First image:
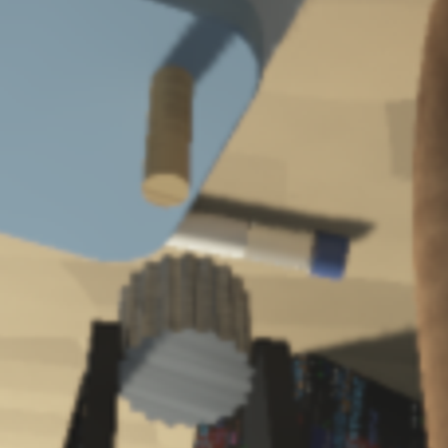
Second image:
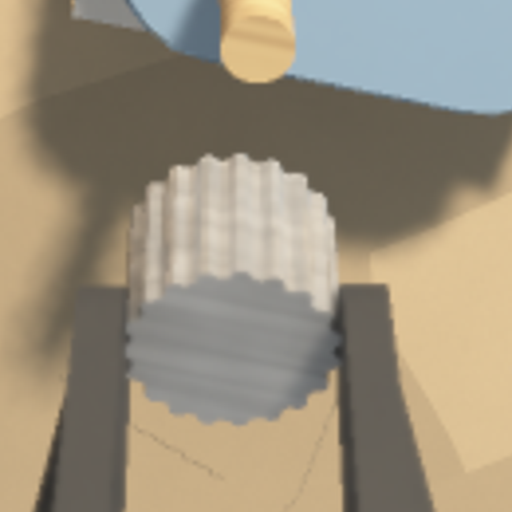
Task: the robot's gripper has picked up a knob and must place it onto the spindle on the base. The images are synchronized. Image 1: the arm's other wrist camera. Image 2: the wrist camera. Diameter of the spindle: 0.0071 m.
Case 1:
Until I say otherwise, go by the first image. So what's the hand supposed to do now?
Swing the knob's back end 9° away from the viewer, pivoting on its leading end. Shift the knob 3.5 mm to the left and 4.6 mm away from the viewer. Then slide it straight on.
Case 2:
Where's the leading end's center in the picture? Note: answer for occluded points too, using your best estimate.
[184, 303]
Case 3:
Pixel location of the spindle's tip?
[165, 190]
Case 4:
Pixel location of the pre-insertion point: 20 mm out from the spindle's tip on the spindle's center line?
[159, 295]
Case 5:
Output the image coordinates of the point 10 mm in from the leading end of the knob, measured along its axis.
[184, 356]
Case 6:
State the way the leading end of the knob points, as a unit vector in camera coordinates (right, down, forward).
[0.01, -0.62, 0.79]
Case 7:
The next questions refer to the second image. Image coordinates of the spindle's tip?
[258, 49]
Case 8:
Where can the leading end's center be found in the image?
[231, 233]
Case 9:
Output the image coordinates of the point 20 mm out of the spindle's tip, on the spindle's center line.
[265, 154]
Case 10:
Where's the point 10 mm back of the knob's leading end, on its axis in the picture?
[231, 316]
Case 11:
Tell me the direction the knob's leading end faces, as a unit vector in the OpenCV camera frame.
[0.01, -0.62, 0.79]
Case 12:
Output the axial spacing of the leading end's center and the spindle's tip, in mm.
24.8
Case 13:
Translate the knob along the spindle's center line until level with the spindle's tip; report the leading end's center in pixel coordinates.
[227, 95]
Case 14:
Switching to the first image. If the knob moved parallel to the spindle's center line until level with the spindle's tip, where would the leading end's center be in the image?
[190, 170]
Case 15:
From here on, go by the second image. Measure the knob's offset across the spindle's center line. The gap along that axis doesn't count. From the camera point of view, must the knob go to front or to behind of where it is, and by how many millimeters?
To front, 4.8 mm
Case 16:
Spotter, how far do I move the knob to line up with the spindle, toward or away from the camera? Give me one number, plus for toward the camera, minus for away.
+4.8 mm
